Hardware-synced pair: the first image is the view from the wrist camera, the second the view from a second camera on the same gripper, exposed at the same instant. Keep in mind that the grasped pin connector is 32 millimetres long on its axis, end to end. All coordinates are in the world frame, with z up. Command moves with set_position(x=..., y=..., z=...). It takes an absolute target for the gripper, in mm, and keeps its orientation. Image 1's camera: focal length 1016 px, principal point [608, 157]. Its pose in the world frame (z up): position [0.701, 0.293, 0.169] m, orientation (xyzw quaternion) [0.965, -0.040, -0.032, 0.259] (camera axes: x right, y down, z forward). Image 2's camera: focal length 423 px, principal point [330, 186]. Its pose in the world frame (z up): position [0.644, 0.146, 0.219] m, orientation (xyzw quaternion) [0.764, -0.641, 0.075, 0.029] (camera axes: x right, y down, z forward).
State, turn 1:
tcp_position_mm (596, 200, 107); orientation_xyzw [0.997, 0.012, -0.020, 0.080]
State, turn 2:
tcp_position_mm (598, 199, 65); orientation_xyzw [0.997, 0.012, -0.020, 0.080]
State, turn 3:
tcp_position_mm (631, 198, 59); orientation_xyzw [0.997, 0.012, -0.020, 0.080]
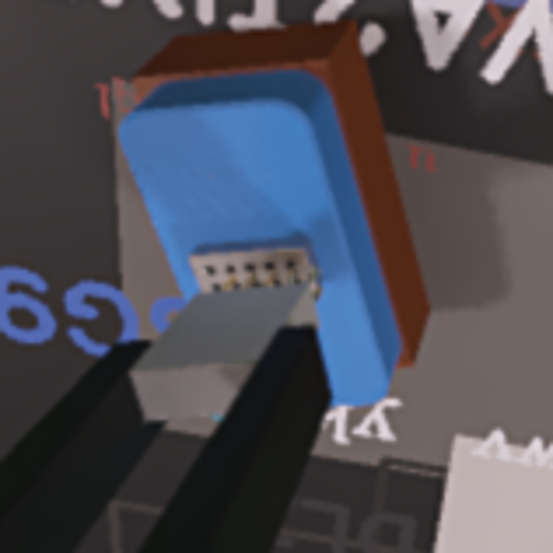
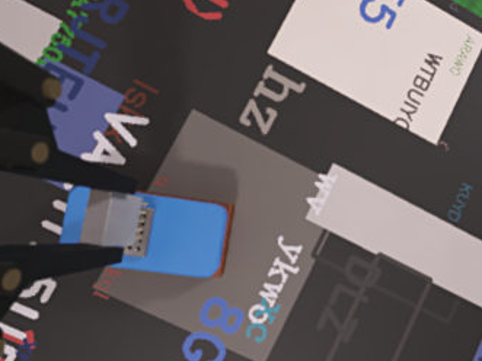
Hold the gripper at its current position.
set_position(x=631, y=198, z=59)
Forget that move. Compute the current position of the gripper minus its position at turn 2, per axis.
(33, -1, -6)
